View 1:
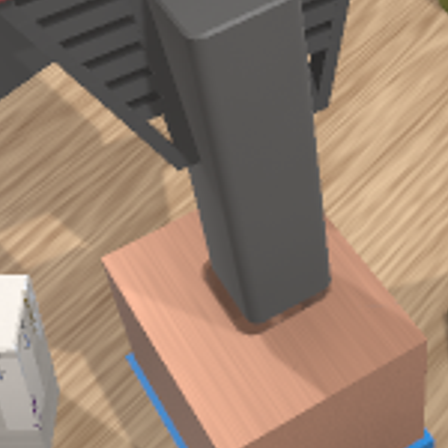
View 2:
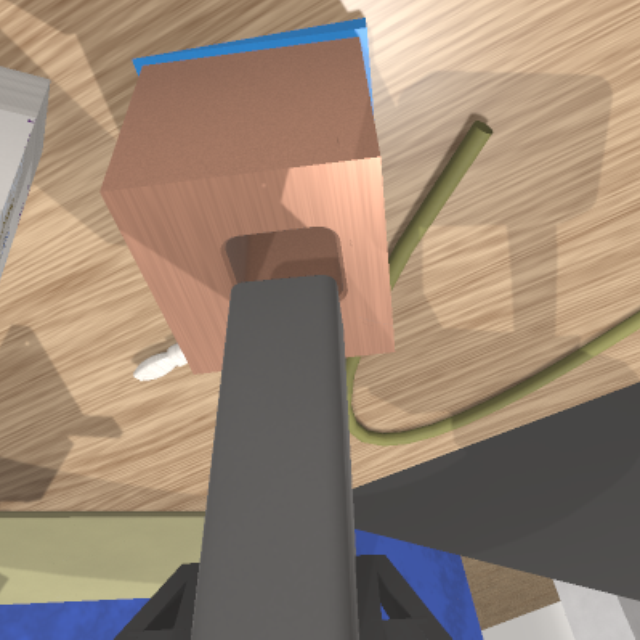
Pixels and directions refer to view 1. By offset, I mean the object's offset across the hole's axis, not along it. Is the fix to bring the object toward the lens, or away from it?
Away from the lens, 4 mm.
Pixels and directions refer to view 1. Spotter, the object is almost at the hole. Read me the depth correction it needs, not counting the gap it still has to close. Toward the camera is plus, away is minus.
-4 mm
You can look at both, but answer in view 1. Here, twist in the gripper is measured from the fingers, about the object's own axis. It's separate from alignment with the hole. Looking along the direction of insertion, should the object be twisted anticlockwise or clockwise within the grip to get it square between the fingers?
clockwise
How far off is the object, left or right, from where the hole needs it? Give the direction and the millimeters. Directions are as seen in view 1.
1 mm right
